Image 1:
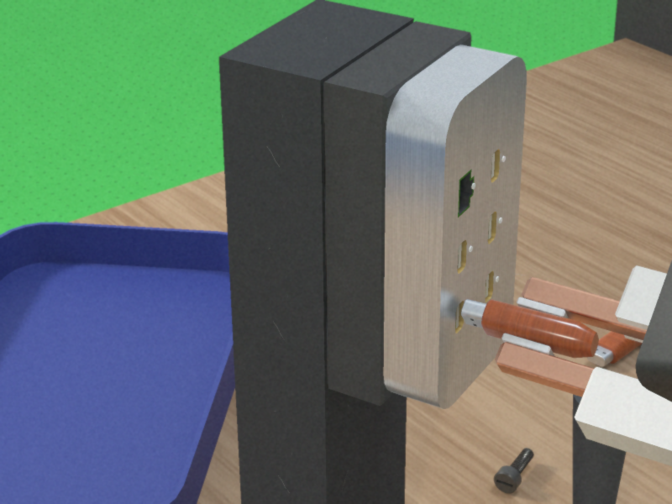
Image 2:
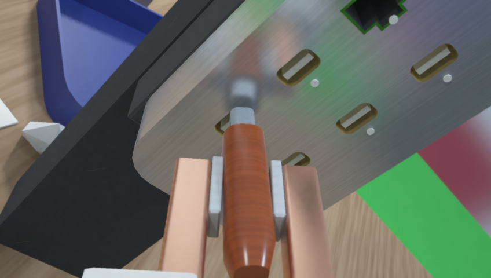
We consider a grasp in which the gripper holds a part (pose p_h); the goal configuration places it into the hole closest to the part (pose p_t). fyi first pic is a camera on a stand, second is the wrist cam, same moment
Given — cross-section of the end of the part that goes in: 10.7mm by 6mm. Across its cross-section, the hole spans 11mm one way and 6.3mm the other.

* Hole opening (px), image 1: (459, 317)
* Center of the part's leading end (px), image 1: (466, 311)
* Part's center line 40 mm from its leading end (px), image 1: (582, 341)
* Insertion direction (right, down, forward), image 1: [-0.86, -0.25, 0.45]
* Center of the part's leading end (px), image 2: (241, 122)
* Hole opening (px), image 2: (233, 123)
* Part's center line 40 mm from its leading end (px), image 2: (249, 260)
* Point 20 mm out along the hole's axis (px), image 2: (231, 177)
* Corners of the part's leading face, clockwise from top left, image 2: (230, 106), (254, 107), (250, 137), (227, 137)
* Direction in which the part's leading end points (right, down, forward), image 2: [-0.05, -0.70, 0.72]
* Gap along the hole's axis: 2.2 mm
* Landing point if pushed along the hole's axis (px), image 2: (241, 117)
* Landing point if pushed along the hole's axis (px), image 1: (460, 309)

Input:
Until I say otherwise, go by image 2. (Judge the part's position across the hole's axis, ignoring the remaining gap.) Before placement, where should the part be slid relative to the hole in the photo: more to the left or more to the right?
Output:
It should be slid more to the left.

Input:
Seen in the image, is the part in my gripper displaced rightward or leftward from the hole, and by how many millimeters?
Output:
Rightward, 1.9 mm

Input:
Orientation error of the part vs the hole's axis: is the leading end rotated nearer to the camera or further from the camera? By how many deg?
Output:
Nearer, 3 degrees

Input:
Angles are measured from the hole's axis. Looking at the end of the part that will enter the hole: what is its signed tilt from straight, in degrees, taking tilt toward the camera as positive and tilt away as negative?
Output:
3°

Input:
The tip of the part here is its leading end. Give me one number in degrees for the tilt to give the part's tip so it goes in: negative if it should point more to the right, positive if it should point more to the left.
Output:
-3°

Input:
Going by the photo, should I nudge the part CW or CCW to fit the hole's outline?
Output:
Nudge it 38° CW.

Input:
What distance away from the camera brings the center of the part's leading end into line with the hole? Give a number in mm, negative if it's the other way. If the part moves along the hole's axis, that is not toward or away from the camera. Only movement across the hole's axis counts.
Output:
2.1

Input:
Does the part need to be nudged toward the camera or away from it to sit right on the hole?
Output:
Away from it

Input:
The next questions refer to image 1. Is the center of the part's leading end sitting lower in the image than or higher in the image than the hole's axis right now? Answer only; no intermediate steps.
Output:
Higher
